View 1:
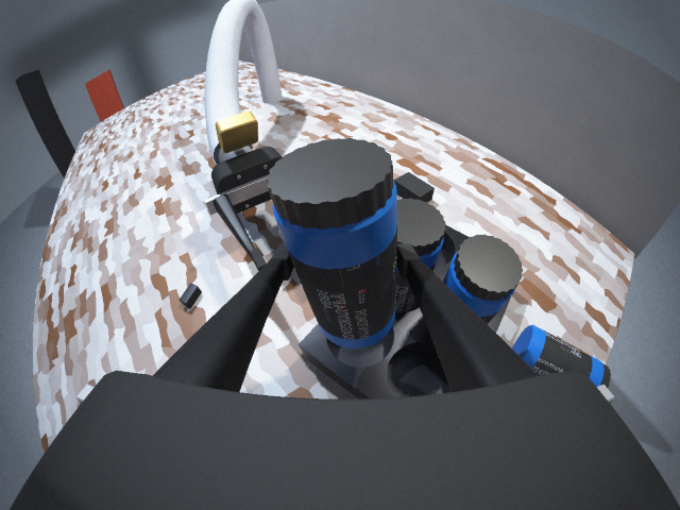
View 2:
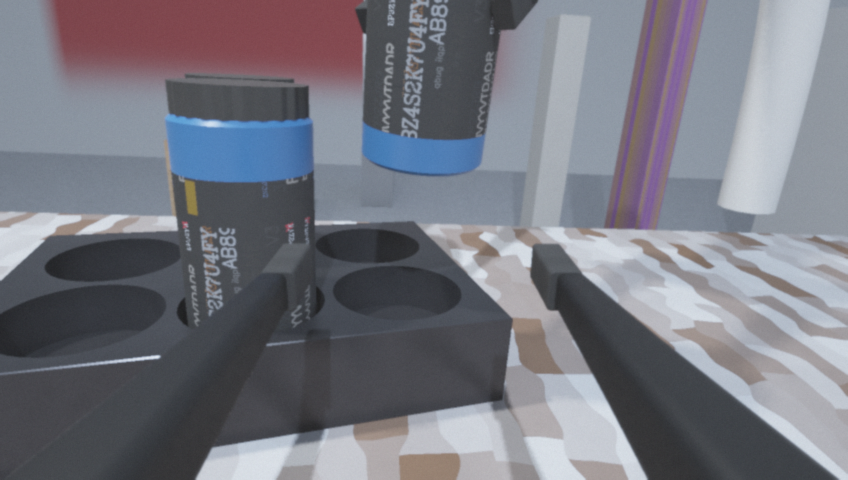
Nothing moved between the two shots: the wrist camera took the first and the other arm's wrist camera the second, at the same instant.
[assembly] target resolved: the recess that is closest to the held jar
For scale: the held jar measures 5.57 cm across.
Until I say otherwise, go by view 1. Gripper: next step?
Swing the held jar's rear end 5° right and 4° to the near side, pivoting on its leading end. Move the held jar 3 mm right and 10 mm to the far side. Then slide it straight in.
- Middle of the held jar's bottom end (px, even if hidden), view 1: (356, 314)
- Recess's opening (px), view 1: (360, 335)
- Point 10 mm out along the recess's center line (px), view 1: (360, 330)
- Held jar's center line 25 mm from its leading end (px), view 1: (352, 294)
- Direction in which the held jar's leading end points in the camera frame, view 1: [0.13, 0.69, 0.71]
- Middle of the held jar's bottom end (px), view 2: (421, 158)
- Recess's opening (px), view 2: (397, 289)
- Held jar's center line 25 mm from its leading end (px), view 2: (426, 103)
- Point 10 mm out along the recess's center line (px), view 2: (398, 271)
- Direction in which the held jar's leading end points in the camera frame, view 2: [-0.09, 0.89, 0.44]
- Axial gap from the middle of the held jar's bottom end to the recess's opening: 65 mm
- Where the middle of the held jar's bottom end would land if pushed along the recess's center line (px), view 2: (414, 285)
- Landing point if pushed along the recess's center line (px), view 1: (356, 344)
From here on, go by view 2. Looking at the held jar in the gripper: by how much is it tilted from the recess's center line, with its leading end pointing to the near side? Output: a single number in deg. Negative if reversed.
-6
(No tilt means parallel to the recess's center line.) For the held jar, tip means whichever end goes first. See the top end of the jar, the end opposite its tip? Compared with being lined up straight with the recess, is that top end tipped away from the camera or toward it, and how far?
Toward the camera, 6 degrees.
